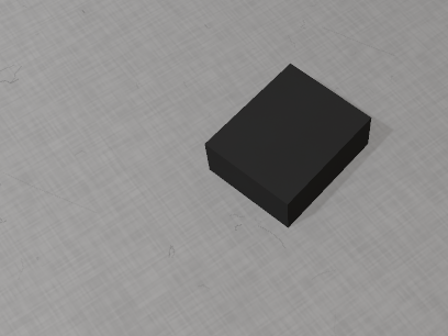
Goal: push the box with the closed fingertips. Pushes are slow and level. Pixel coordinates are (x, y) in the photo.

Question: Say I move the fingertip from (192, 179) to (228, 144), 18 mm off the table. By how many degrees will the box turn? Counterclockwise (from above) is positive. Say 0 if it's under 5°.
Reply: -11
